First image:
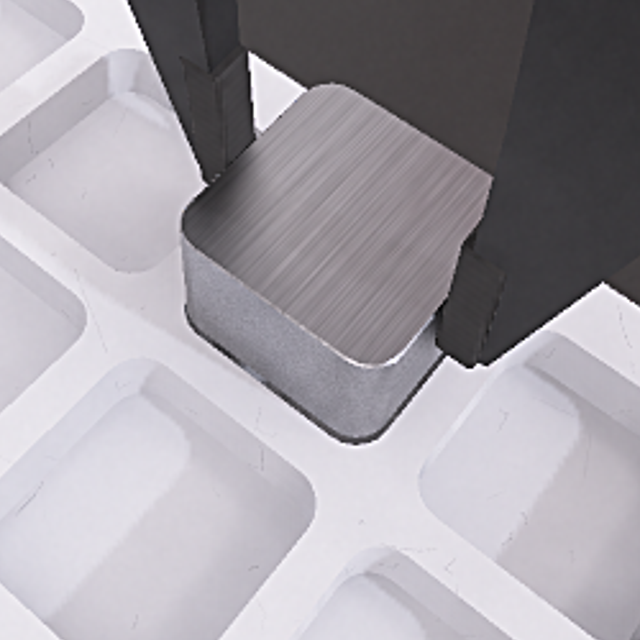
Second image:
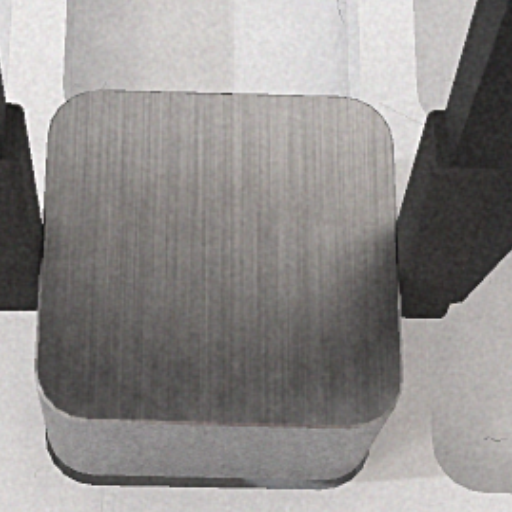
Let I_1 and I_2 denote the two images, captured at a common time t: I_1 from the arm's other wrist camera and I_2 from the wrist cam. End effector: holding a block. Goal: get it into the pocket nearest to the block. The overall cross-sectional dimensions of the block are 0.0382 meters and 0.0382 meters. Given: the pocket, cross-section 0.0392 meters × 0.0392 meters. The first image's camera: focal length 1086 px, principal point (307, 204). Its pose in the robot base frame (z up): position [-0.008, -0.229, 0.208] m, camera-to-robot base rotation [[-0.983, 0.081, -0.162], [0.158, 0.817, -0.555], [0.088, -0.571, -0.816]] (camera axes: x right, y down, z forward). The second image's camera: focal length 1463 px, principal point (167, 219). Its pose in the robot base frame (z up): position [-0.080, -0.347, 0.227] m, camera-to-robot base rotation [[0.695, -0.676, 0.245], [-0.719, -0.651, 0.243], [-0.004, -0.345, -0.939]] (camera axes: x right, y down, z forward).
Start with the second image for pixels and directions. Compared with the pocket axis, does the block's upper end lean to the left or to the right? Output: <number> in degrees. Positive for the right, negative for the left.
1
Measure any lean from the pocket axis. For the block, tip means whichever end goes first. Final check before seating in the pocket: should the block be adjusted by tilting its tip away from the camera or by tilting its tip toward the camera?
It should be adjusted by tilting its tip 2° away from the camera.
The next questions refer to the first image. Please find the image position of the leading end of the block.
(338, 295)
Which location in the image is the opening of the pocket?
(337, 301)
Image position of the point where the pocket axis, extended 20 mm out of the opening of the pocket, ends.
(351, 235)
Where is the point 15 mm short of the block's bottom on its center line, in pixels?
(344, 247)
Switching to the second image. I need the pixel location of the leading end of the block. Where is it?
(209, 323)
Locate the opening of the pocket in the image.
(209, 329)
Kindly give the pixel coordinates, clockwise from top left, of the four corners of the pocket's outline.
(58, 180), (363, 185), (372, 490), (42, 484)
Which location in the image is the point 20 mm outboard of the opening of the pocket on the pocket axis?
(213, 280)
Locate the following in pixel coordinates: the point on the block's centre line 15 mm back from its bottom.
(215, 281)
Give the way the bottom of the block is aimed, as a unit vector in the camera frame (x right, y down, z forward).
[-0.02, 0.38, 0.92]
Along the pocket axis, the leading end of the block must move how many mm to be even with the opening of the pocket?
2.1 mm
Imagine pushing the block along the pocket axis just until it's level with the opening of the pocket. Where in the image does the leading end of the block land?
(209, 328)
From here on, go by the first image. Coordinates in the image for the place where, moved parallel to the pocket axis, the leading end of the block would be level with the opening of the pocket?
(336, 302)
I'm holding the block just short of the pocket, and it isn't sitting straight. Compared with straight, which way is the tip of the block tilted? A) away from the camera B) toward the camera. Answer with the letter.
A
